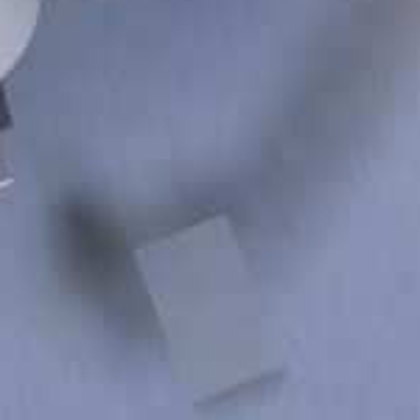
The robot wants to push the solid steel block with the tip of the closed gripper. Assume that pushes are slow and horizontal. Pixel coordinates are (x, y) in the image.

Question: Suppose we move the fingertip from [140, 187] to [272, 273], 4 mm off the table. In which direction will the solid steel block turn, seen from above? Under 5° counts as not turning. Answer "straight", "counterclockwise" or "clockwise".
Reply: clockwise
